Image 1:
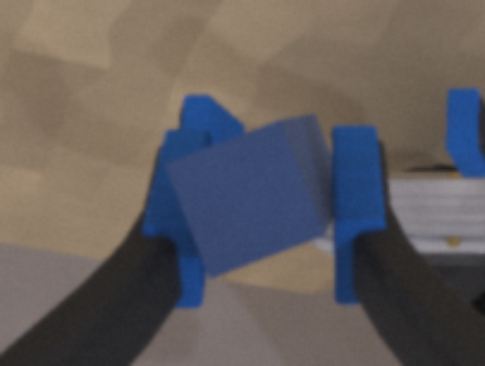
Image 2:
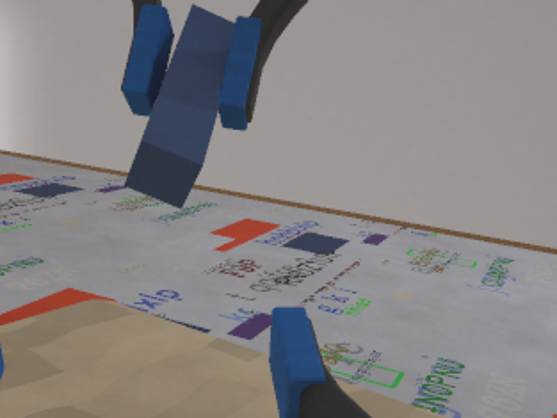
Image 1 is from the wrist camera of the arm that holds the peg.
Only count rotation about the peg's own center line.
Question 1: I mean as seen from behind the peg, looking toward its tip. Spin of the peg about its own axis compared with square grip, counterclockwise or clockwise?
counterclockwise

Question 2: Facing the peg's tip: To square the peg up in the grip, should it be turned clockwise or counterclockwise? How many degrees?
20° counterclockwise
